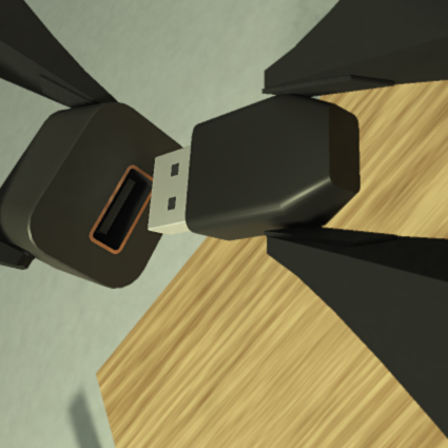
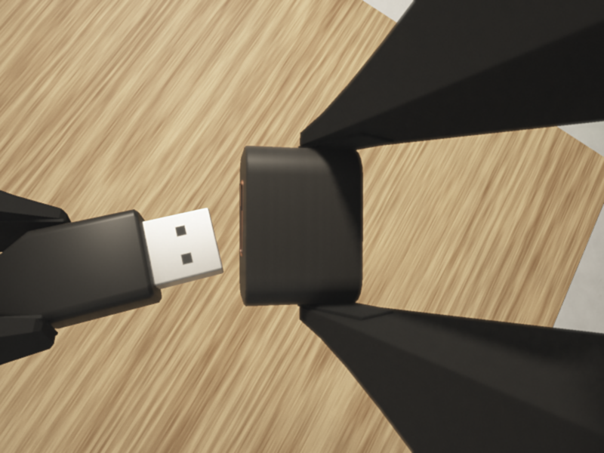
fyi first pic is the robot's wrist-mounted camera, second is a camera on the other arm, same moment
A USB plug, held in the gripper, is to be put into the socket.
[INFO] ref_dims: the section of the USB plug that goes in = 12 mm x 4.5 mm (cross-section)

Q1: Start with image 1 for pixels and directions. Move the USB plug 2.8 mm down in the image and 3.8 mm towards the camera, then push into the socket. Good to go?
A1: Not yet. Tilt the USB plug's tail end 13° down in the image and 4° towards the camera, pivoting on its tip. Turn it 18° clockwise, as seen from its tail end. Then make that move, and push it straight in.

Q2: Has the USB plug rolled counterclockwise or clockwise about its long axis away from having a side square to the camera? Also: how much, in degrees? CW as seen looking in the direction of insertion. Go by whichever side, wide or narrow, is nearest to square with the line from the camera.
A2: 24° clockwise

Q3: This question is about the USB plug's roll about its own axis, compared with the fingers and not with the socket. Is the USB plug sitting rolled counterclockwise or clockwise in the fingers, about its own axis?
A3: clockwise
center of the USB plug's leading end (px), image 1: (162, 195)
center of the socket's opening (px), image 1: (124, 208)
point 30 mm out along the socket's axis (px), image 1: (243, 225)
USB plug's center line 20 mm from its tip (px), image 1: (251, 172)
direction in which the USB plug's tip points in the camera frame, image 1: [-0.74, 0.21, 0.64]
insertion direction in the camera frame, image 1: [-0.68, 0.00, 0.74]
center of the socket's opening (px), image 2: (241, 218)
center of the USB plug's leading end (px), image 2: (216, 240)
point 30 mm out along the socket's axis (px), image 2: (62, 217)
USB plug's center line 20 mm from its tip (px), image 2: (103, 267)
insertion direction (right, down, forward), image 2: [0.98, 0.00, 0.20]
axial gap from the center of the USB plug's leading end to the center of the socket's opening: 4.5 mm
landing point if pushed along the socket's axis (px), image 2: (240, 240)
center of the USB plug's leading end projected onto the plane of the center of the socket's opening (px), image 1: (147, 194)
